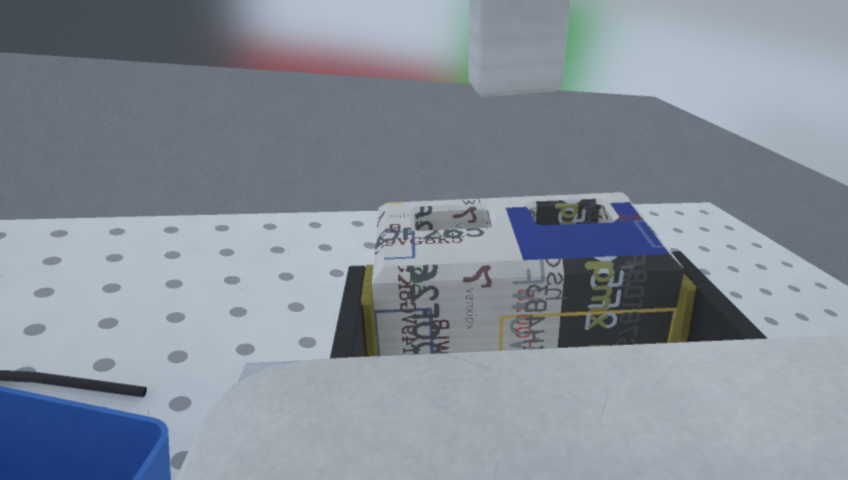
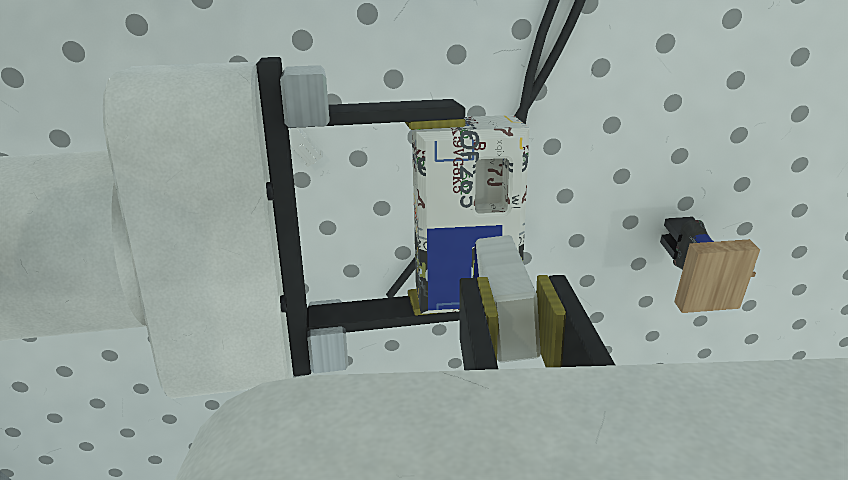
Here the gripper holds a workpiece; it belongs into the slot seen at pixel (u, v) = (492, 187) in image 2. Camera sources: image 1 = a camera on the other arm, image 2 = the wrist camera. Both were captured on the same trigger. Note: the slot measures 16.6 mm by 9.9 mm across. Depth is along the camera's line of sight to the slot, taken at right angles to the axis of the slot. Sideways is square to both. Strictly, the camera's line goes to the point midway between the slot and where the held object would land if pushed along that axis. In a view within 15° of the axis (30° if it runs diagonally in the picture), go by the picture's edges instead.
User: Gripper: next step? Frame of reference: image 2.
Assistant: Swing the workpiece's tail end 3° right, pivoting on its tip. Turn it 6° clockwise, as seen from its tail end. Shift the workpiece 9.6 mm right and 7.9 mm toward the camera. Then guide it straight in.

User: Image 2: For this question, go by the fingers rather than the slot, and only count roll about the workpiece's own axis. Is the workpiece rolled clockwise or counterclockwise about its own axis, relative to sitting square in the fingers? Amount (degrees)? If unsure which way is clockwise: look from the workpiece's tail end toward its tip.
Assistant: 6° counterclockwise

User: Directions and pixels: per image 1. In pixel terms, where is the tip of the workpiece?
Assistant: (514, 87)

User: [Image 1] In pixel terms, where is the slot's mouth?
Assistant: (452, 216)

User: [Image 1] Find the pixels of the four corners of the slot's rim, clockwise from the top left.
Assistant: (413, 208), (487, 205), (493, 225), (414, 229)

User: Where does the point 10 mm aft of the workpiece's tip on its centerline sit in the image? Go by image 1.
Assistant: (516, 32)

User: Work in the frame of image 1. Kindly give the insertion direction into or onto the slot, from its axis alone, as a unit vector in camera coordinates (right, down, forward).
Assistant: [0.04, 0.88, 0.48]

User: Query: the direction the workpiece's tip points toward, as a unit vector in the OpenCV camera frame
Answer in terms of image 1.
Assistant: [0.03, 0.84, 0.54]

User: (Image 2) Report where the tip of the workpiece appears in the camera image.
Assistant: (495, 264)

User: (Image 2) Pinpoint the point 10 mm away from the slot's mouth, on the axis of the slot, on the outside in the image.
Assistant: (499, 197)

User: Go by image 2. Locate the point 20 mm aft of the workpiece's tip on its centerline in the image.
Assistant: (507, 301)

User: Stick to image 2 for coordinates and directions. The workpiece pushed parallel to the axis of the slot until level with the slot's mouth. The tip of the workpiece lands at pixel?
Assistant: (476, 225)

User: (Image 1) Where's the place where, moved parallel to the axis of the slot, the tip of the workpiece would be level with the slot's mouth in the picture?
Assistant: (509, 223)

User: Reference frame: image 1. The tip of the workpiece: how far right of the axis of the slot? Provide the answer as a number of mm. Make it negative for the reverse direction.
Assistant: 12.0

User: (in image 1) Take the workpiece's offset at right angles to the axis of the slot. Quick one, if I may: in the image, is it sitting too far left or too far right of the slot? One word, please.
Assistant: right

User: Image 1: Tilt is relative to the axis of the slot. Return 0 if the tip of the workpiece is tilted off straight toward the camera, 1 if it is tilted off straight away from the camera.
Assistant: 1

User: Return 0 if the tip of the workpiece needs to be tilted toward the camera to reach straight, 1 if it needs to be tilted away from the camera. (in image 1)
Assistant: 0
